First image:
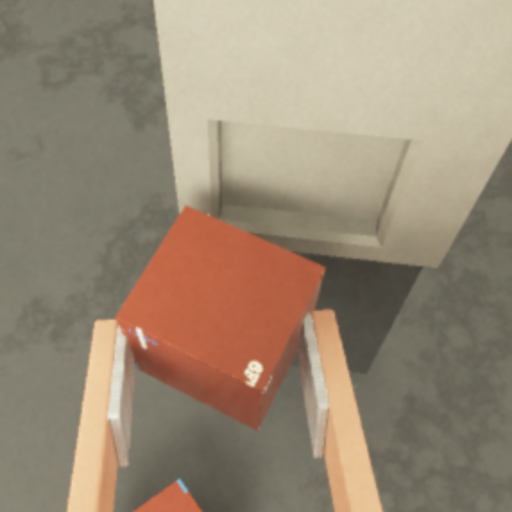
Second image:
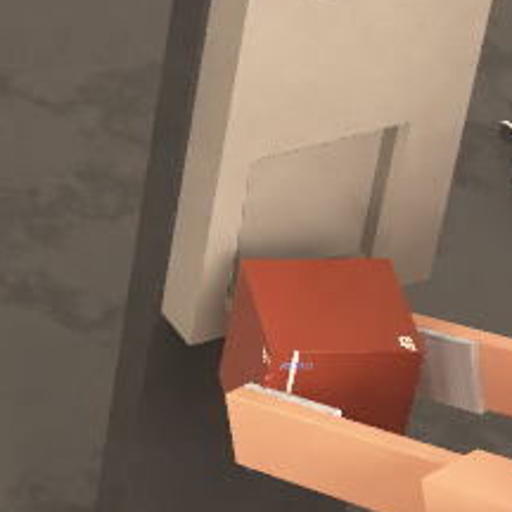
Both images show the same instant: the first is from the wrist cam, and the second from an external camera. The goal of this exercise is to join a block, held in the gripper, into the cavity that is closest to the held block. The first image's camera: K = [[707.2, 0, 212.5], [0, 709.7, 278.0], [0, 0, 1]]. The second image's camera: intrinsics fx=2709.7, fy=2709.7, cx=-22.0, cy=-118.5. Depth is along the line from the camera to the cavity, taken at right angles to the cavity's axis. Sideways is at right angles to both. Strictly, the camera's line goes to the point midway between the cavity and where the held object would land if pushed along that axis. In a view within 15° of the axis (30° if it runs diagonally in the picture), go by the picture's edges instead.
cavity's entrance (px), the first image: (303, 190)
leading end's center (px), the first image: (252, 269)
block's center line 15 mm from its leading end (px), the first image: (222, 322)
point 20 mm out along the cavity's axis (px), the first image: (295, 269)
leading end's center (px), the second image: (303, 316)
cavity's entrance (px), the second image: (317, 217)
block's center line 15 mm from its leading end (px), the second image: (318, 363)
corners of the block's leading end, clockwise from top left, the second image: (241, 259), (389, 258), (362, 372), (218, 374)
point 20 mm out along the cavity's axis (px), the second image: (367, 270)
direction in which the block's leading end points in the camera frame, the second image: [-0.12, -0.54, 0.83]
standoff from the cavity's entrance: 13.2 mm
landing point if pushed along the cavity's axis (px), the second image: (271, 281)
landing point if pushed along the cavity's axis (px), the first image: (258, 221)

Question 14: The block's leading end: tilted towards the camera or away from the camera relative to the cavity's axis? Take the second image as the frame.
away

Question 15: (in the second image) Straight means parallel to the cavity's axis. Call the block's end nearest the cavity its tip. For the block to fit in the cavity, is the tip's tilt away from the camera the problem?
Yes

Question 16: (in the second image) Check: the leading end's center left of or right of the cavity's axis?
left

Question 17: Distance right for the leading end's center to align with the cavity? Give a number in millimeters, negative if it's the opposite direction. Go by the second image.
17.3

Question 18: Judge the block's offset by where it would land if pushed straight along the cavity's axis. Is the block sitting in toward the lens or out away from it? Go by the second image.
out

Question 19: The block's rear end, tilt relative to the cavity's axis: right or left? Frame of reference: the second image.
left

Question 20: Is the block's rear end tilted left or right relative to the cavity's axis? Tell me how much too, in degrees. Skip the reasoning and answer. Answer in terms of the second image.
16° left

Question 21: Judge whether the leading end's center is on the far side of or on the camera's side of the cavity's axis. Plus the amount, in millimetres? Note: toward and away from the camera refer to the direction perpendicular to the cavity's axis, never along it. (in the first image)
15.4 mm to the far side
